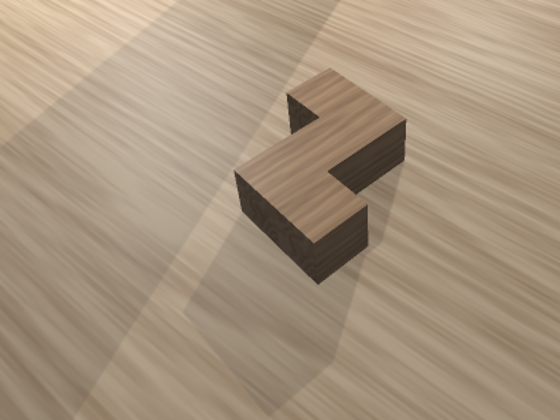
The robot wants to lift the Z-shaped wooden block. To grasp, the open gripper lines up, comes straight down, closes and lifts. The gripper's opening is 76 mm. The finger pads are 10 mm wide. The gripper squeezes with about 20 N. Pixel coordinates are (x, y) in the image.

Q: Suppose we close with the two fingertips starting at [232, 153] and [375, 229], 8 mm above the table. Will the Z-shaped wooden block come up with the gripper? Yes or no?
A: Yes
